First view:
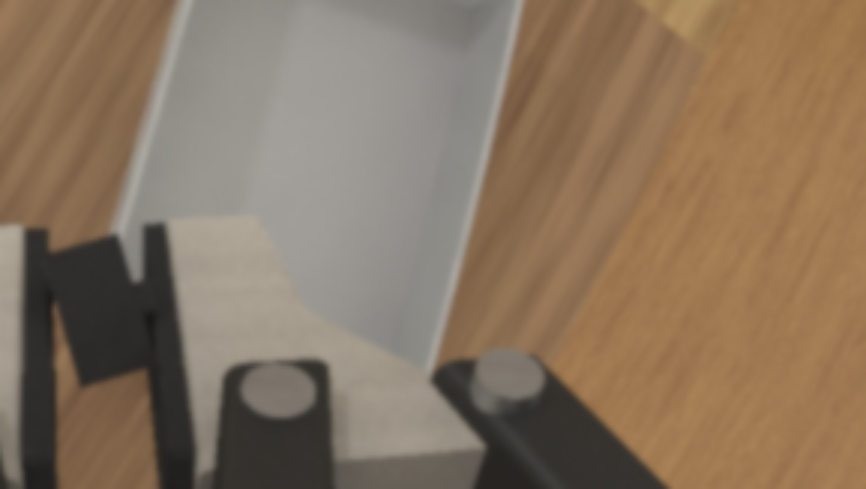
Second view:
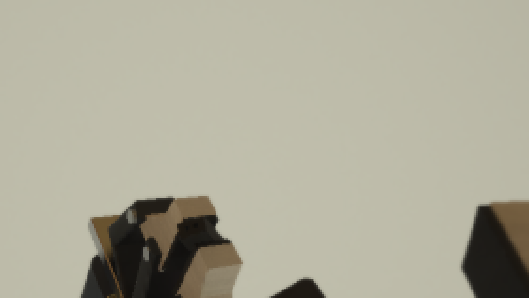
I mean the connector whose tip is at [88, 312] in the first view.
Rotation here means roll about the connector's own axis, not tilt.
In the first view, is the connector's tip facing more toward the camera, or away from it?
away
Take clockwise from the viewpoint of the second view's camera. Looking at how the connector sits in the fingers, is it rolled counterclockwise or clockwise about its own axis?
clockwise
